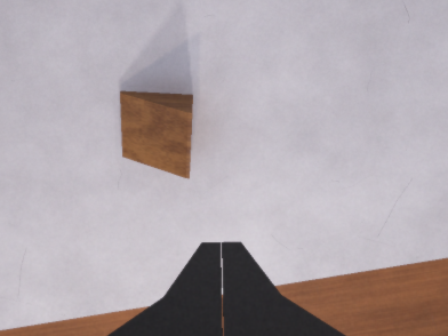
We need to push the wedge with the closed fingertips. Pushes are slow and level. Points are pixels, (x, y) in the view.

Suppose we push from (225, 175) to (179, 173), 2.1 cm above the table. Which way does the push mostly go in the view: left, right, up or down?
left

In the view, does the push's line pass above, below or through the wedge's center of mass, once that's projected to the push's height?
Below it

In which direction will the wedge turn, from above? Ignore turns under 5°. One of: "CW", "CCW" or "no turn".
CW
